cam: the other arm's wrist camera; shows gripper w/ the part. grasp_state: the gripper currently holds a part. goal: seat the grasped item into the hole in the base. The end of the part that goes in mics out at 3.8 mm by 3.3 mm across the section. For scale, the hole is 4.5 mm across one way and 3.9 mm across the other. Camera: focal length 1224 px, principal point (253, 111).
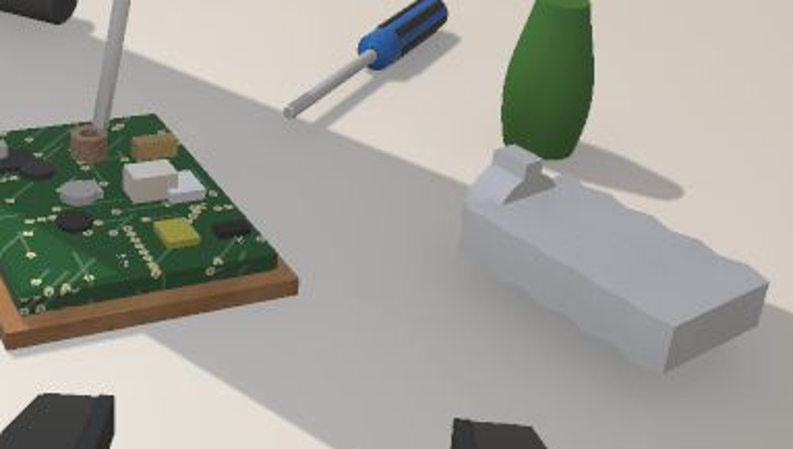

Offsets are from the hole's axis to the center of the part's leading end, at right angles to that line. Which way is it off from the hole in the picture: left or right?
Right
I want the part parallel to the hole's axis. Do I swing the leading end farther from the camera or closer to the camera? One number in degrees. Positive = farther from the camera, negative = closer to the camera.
-1
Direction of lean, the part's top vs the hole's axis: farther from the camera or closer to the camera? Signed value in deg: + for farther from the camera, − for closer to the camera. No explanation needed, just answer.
-1
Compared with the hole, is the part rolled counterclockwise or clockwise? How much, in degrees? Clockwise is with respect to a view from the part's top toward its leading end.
Can't tell exactly from this view: probably between 31° clockwise and 26° counterclockwise. I'd look again from closer, or from another side.
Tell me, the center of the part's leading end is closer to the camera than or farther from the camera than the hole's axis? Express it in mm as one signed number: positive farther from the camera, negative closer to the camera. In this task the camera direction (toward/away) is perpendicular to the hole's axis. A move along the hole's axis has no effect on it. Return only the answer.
1.6
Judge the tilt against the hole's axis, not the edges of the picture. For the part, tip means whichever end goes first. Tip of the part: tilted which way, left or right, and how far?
8° to the left
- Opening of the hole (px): (89, 132)
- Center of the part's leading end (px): (100, 126)
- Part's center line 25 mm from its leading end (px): (117, 24)
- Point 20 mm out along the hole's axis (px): (90, 50)
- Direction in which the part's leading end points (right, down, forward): [-0.20, 0.89, 0.40]
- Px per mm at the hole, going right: 4.5
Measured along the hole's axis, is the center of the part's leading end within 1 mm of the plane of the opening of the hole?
Yes
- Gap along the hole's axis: 0.9 mm
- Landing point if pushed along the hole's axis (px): (100, 130)
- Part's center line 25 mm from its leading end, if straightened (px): (101, 22)
